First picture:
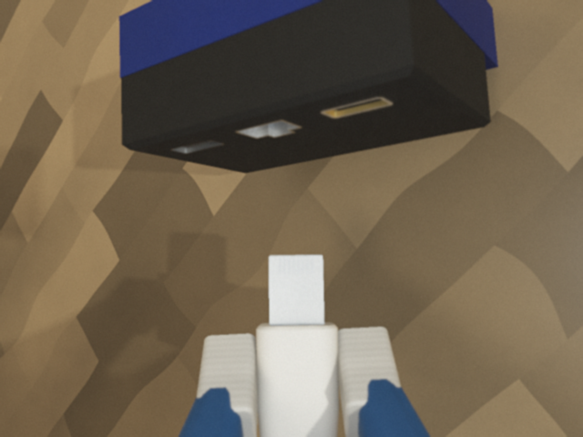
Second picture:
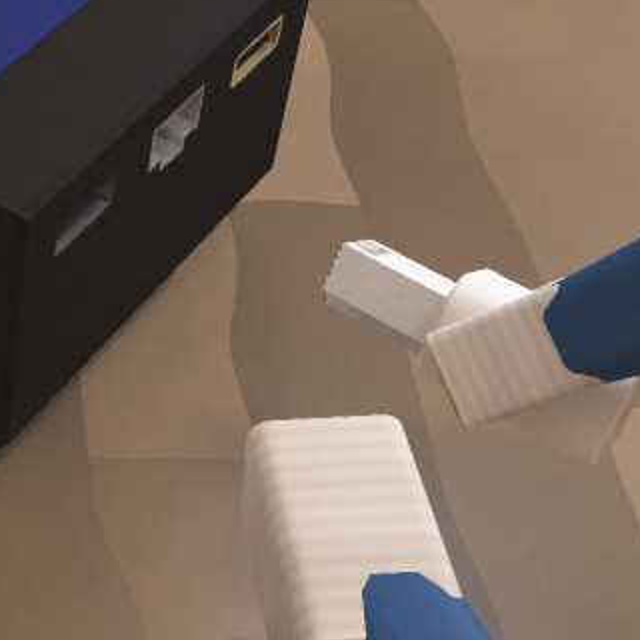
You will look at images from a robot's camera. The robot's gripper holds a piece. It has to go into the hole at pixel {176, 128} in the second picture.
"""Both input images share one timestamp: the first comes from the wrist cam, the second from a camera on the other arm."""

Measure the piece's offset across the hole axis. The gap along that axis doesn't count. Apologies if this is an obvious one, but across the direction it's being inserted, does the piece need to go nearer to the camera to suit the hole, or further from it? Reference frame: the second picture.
nearer

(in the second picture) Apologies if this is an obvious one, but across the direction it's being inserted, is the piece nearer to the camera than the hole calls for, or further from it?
further

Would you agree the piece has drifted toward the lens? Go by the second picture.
No

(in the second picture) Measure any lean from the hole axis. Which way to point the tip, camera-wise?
Toward the camera.

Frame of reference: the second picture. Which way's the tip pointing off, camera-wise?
Away from the camera.

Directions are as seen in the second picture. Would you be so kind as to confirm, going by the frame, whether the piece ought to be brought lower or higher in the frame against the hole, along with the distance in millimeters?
Higher, 5.4 mm
